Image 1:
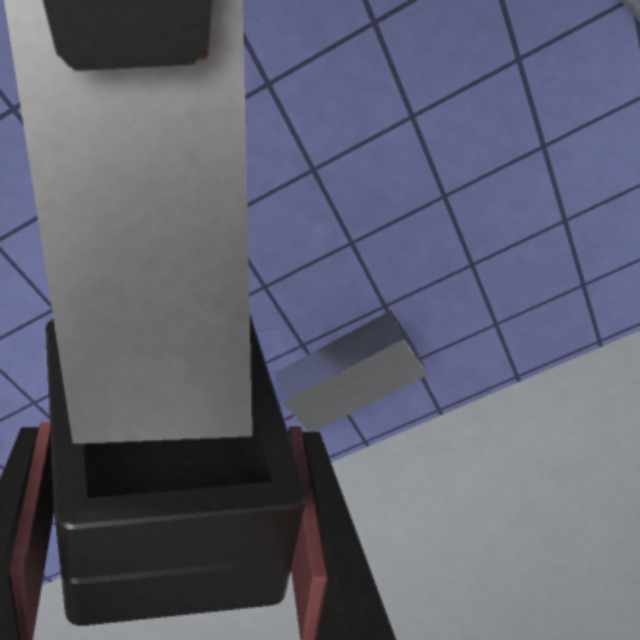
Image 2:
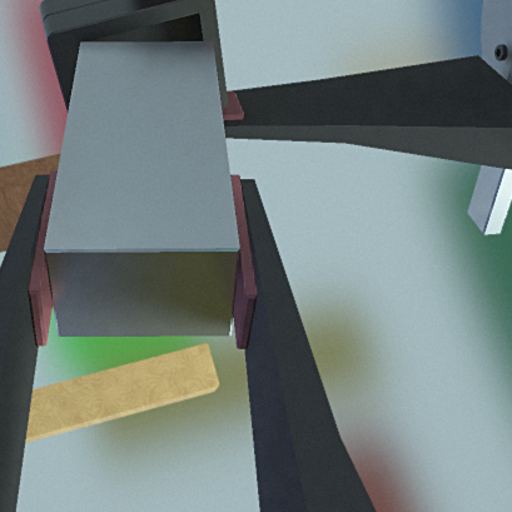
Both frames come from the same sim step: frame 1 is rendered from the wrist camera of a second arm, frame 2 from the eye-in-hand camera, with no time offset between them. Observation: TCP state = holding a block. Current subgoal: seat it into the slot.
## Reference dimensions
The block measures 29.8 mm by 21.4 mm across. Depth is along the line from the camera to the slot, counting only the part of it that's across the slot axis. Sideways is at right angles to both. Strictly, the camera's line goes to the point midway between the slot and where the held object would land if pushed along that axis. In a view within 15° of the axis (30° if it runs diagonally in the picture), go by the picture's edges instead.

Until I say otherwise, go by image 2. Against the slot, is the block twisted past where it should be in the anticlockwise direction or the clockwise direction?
clockwise

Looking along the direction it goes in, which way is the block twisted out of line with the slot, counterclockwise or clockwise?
It's twisted 9° clockwise out of line.

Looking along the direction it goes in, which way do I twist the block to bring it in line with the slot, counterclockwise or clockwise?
Twist it 9° counterclockwise.

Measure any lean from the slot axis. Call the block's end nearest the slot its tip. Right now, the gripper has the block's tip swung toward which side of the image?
Right

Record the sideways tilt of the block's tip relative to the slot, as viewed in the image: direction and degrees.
Right, 14°

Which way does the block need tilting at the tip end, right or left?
Left

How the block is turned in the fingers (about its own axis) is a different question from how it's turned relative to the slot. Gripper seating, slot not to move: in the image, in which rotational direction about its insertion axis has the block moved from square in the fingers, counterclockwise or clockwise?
Counterclockwise
